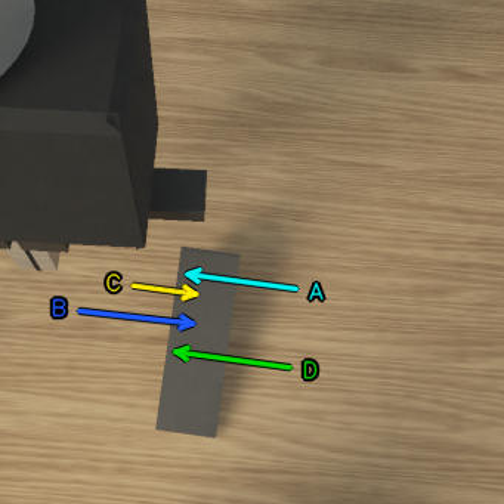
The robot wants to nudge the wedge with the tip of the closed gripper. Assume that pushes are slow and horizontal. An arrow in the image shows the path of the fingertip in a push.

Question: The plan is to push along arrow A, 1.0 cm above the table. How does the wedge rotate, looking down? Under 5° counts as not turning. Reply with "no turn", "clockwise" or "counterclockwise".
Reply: counterclockwise
